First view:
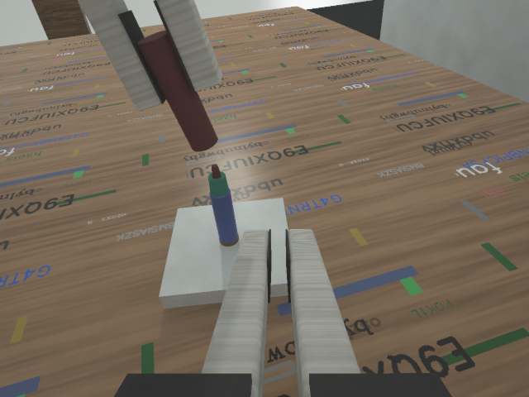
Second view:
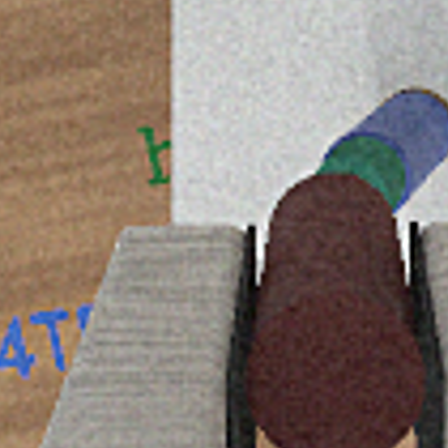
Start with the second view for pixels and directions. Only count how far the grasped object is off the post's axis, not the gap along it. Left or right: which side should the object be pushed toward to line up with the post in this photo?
left

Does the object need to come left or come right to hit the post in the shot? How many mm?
Left, 2.2 mm

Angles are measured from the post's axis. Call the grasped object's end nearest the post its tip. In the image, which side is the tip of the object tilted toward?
Left

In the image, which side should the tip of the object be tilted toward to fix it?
Right
